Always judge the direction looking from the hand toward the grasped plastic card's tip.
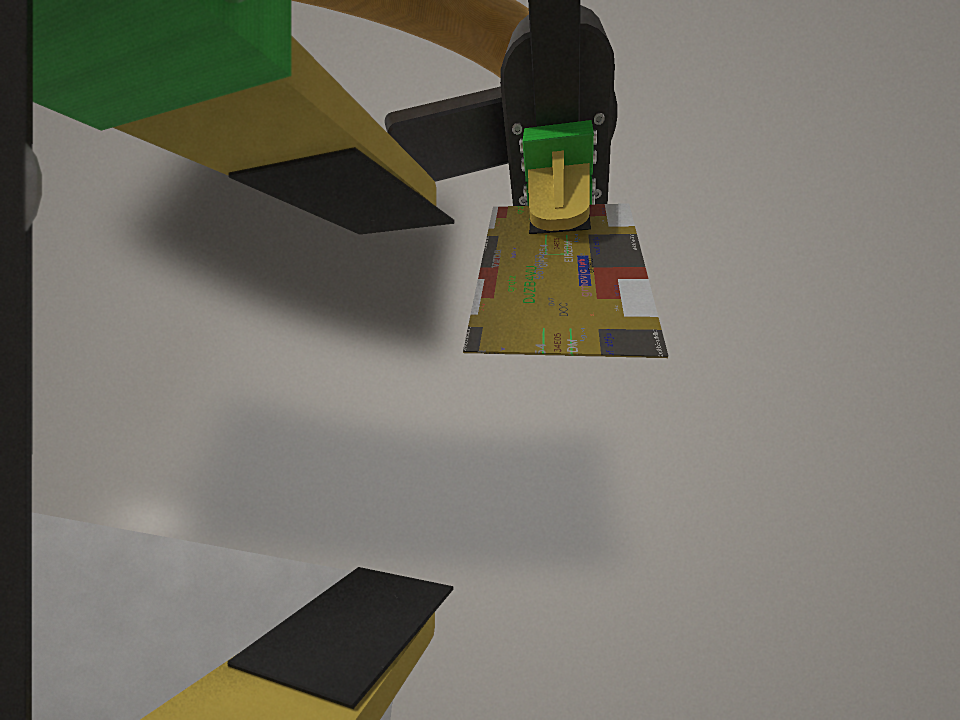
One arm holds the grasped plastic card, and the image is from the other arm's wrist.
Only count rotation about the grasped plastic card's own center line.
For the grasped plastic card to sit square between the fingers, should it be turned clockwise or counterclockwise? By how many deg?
4.0° clockwise

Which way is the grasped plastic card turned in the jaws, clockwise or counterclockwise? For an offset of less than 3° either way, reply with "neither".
Counterclockwise
